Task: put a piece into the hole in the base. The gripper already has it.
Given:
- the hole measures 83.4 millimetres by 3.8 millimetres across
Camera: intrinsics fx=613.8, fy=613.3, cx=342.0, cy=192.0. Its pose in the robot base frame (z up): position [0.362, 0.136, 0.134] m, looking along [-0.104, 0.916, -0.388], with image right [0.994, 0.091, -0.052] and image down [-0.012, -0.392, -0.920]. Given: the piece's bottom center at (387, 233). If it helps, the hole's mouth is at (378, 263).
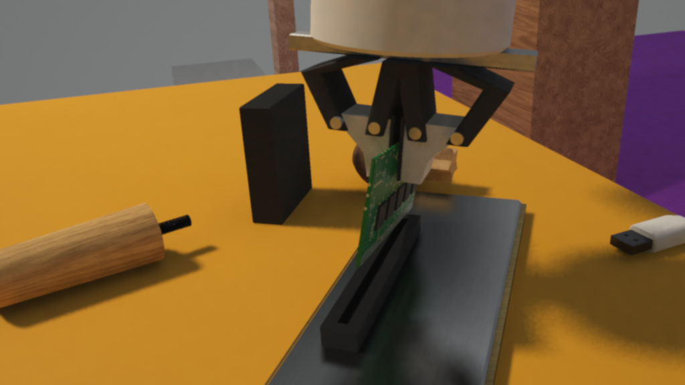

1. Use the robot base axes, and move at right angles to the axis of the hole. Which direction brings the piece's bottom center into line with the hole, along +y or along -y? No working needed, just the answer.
-y

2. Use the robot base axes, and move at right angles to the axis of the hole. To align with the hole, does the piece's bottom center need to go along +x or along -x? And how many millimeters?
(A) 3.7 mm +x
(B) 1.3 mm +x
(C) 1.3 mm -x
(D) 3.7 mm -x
D

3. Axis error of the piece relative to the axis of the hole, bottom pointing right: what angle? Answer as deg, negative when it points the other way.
-11

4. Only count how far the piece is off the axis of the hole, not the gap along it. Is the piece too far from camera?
Yes

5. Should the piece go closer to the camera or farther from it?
Closer

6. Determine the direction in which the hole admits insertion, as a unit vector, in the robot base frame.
[0.00, 0.00, -1.00]

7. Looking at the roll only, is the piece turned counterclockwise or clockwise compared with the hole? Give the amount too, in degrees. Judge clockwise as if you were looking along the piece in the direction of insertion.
0°

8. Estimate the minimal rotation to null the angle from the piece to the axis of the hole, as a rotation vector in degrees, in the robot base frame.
[7, -10, 0]

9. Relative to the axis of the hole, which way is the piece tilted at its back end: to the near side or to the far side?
far side

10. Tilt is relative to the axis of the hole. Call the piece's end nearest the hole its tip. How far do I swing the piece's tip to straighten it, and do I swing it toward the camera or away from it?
7°, away from the camera

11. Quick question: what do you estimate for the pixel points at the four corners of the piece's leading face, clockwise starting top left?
(407, 208), (411, 208), (360, 266), (356, 265)

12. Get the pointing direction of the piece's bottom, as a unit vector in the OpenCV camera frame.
[-0.14, 0.95, 0.29]

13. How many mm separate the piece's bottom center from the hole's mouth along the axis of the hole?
6.9 mm

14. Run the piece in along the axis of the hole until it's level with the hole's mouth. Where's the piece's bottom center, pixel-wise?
(388, 248)

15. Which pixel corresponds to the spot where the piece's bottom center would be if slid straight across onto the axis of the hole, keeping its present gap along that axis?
(377, 247)
